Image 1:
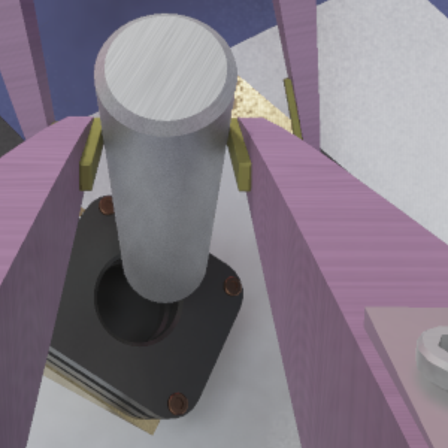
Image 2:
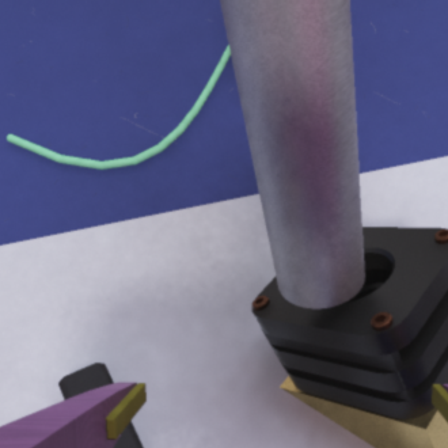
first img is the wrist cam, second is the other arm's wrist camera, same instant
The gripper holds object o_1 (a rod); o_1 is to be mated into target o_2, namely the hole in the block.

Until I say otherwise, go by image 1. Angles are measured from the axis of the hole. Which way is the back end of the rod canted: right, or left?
It's canted left.

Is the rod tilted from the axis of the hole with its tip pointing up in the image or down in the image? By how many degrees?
Down, 6 degrees

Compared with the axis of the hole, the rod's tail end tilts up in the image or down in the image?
Up

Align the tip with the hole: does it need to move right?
No

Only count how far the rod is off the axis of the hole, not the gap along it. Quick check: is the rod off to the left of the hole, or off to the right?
It's off to the right.

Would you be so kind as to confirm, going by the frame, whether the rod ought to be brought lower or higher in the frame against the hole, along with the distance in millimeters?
Lower, 9.8 mm

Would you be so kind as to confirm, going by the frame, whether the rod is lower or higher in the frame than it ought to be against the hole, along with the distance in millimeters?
Higher, 9.8 mm
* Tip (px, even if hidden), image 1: [164, 261]
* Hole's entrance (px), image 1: [139, 296]
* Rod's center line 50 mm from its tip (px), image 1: [165, 201]
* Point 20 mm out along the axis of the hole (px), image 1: [157, 286]
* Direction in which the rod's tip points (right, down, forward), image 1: [0.00, 0.55, 0.83]
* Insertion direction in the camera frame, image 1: [-0.28, 0.44, 0.85]
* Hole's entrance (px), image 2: [350, 274]
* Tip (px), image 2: [321, 283]
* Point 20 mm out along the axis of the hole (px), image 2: [328, 221]
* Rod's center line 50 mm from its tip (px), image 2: [301, 123]
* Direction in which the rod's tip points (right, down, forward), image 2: [0.14, 0.69, 0.71]
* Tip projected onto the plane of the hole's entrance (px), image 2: [328, 298]
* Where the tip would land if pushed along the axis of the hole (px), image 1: [159, 265]

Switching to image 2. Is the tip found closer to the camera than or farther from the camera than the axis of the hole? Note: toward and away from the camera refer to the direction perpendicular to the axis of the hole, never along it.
Closer

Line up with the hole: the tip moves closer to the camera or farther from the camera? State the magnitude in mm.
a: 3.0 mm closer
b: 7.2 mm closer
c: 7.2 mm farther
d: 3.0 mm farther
c
